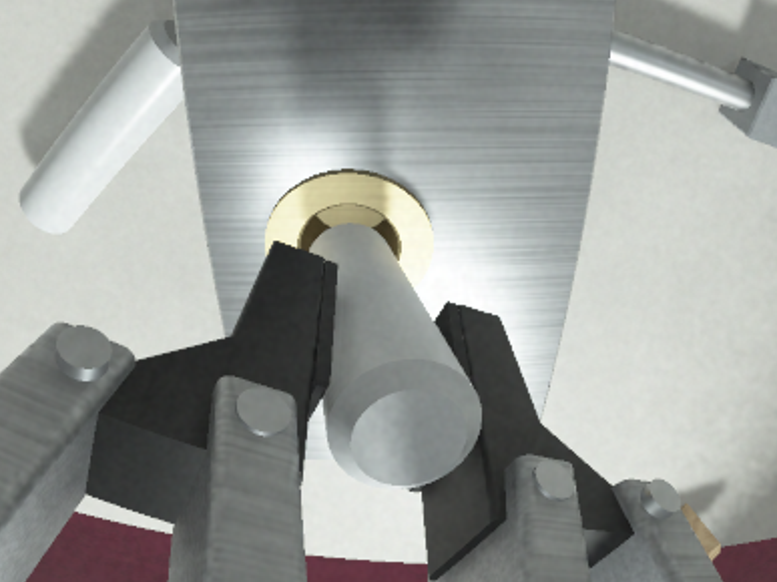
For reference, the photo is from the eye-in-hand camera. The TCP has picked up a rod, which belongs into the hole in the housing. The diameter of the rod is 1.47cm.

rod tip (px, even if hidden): [348, 261]
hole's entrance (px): [349, 248]
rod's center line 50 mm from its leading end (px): [399, 411]
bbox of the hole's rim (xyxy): [300, 206, 397, 287]
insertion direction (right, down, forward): [0.00, -0.46, 0.89]
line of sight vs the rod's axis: 18.1 degrees
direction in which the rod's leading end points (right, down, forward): [-0.13, -0.16, 0.98]
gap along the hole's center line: 3.7 mm
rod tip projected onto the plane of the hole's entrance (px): [349, 249]
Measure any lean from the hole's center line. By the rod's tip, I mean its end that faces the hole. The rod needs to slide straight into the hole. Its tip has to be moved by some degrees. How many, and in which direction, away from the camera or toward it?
18.4 degrees, toward the camera.
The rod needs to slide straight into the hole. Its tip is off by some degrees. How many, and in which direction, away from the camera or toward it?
18.4 degrees, away from the camera.
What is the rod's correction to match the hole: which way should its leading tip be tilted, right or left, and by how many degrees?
Right, 6.4 degrees
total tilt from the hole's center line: 19.5 degrees
